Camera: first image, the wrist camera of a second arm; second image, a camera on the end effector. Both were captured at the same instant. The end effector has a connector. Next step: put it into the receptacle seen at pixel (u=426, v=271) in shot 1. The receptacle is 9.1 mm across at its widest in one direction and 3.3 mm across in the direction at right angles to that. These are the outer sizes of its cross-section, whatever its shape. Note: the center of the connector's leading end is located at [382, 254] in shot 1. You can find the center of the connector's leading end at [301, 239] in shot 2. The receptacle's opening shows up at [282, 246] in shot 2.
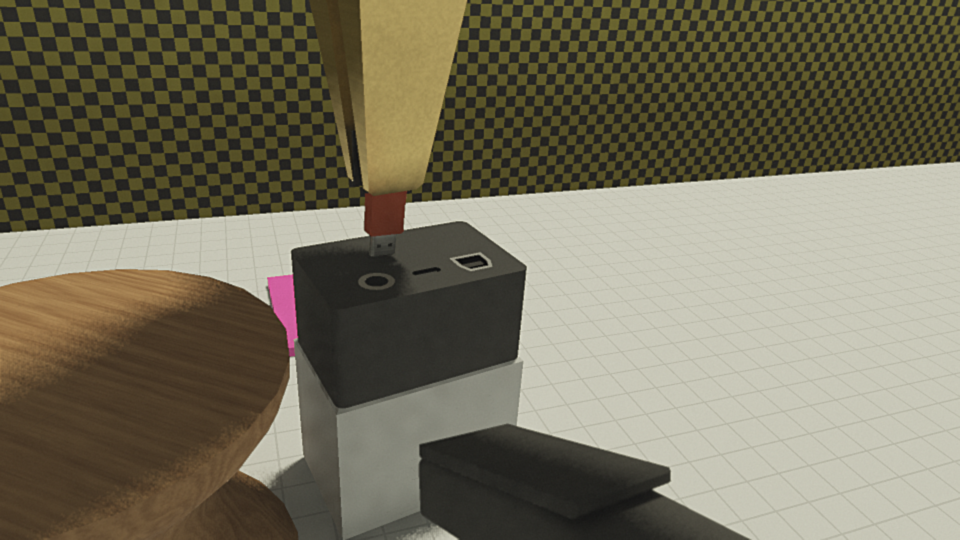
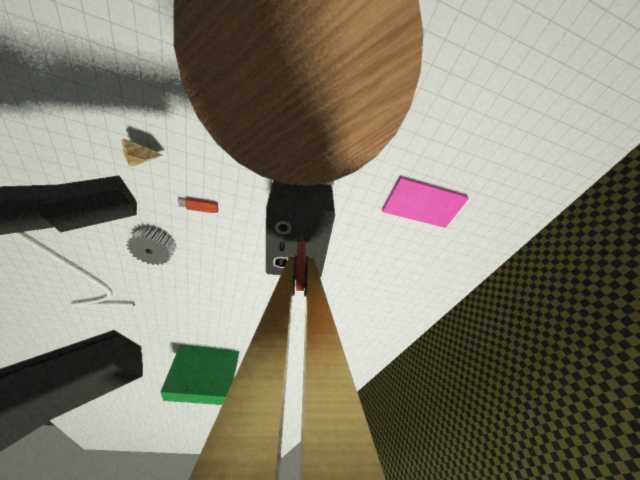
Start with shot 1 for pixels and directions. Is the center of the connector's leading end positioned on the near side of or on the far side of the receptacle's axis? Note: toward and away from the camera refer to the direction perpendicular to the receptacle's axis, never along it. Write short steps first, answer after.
Shot 1: tip at [382, 254], receptacle at [426, 271]
Shot 2: tip at [301, 239], receptacle at [282, 246]
Let g be the gap along the axis, d the offset away from shot 1's camera, and s the offset to the right in shot 1
s ≈ -13.2 mm
In shot 1 it looks 4.8 mm out along the axis: 0.89 g + 0.45 d + 0.02 s = 4.8
In shot 2 it looks 11.7 mm across the axis (right is positive): 0.93 d - 0.36 s = 11.7
Solving: g = 1.9 mm, d = 7.5 mm
So: Far side
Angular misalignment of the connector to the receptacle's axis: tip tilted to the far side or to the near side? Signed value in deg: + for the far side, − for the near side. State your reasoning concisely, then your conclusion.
Tip at [382, 254]
10 mm back along its center line: [384, 222]
If it were straight, that would be at [381, 223]
The difference has a component of 0.8 px to the far side
At about 1.31 px/mm, that's 0.8 / 1.31 = 0.6 mm
Its back end leans asin(0.6 / 10) = 3° that way, so its tip points to the near side
So: -3
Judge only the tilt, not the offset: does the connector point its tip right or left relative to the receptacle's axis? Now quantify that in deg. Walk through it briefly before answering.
Tip at [382, 254]
10 mm back along its center line: [384, 222]
If it were straight, that would be at [381, 223]
The difference has a component of 2.3 px right
At about 3.44 px/mm, that's 2.3 / 3.44 = 0.7 mm
Its back end leans asin(0.7 / 10) = 4° that way, so its tip points left
So: Left, 4 deg
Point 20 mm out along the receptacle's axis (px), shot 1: [428, 207]
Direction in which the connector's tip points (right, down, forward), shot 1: [-0.11, 0.92, 0.38]
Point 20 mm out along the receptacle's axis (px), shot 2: [278, 268]
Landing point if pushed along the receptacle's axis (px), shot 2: [301, 237]
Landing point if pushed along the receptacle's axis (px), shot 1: [382, 259]
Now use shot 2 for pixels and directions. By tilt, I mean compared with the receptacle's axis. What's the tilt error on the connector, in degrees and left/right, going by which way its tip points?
2° left
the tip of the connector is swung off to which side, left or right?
left
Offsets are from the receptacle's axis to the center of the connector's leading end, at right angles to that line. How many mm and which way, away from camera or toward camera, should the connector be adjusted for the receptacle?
9.0 mm away from the camera.
